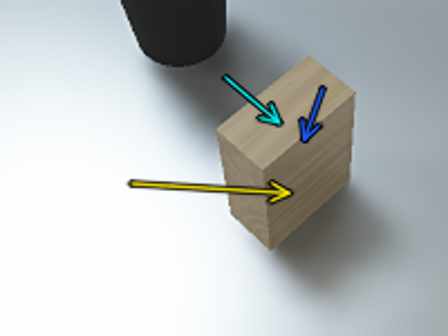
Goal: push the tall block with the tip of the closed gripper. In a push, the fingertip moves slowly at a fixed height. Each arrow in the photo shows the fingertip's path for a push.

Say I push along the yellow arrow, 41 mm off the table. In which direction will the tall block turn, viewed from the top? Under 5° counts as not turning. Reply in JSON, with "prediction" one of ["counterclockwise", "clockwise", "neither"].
{"prediction": "counterclockwise"}
